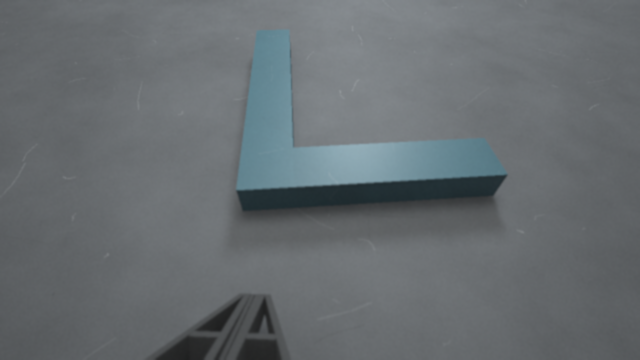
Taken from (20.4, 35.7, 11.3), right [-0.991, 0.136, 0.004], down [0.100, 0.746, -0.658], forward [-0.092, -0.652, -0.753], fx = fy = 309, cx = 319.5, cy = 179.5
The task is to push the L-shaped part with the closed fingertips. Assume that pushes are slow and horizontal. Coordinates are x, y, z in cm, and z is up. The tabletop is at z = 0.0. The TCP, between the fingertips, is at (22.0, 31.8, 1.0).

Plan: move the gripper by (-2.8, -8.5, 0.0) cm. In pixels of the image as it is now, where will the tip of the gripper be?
(309, 130)

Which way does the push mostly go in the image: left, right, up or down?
up

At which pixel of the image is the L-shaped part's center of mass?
(311, 121)

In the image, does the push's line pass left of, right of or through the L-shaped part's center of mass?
Through it

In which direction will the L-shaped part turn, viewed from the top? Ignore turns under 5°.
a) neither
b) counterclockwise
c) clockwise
a

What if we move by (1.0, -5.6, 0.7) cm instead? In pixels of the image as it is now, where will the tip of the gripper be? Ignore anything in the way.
(228, 167)

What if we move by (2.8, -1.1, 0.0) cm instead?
(172, 282)

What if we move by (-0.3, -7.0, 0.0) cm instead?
(262, 153)

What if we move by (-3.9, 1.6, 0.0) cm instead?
(383, 340)

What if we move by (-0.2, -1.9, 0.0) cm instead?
(260, 249)
